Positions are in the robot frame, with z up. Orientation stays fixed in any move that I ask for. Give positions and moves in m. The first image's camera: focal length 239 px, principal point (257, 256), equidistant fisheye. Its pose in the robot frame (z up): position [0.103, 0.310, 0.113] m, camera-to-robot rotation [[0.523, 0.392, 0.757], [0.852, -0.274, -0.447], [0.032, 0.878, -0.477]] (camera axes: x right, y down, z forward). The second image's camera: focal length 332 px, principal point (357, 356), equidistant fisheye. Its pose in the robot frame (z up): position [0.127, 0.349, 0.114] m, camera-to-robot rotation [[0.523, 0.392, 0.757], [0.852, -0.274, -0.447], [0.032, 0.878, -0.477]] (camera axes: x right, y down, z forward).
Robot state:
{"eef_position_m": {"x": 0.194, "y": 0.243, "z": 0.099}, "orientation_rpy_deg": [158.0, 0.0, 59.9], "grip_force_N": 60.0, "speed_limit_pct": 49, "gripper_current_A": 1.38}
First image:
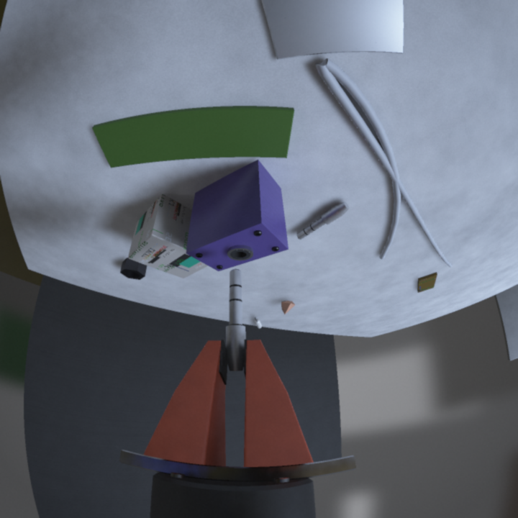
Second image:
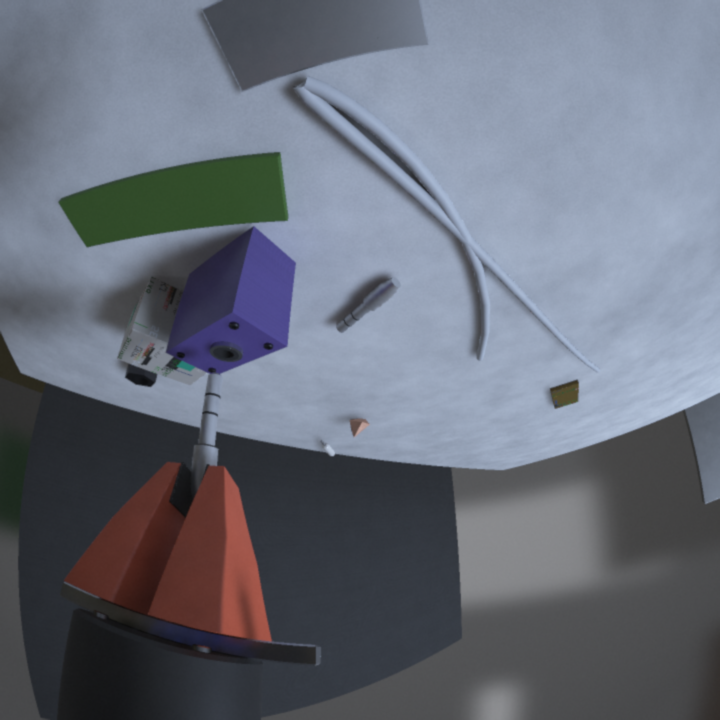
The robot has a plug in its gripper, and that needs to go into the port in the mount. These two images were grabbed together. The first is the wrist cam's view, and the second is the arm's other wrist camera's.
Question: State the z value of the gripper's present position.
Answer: 0.099 m
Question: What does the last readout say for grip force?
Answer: 60.0 N
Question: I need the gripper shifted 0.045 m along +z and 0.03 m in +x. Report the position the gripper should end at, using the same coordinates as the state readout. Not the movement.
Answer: {"x": 0.224, "y": 0.243, "z": 0.144}
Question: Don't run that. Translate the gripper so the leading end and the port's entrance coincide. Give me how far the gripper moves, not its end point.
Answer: {"x": 0.002, "y": 0.001, "z": -0.010}
